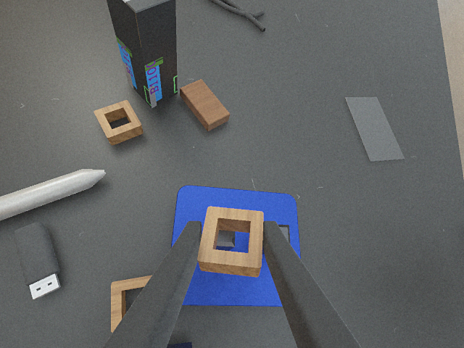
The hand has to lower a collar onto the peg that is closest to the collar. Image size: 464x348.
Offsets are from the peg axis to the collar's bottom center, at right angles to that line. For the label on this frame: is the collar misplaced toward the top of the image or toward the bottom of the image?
Bottom
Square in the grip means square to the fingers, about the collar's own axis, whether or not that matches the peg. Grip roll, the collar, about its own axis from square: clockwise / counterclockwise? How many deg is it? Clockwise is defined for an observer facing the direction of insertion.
Clockwise, 6.5°
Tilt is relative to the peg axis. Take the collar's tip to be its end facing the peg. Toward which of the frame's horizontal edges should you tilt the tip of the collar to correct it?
Toward the top edge
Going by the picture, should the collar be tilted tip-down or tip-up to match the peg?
tip-up
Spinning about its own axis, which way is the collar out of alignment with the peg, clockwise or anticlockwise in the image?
It's out clockwise.
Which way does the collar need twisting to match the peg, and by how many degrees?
Counterclockwise, 6.5°
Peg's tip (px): (223, 232)
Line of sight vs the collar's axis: 23.3°
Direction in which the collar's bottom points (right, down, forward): [0.00, 0.63, 0.78]
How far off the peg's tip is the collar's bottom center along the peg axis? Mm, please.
Unclear from nearly end-on: probably 9 to 24 mm. A side view would settle it.
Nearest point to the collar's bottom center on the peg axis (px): (226, 228)
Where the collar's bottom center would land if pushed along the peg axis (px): (228, 248)
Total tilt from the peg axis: 18.8°
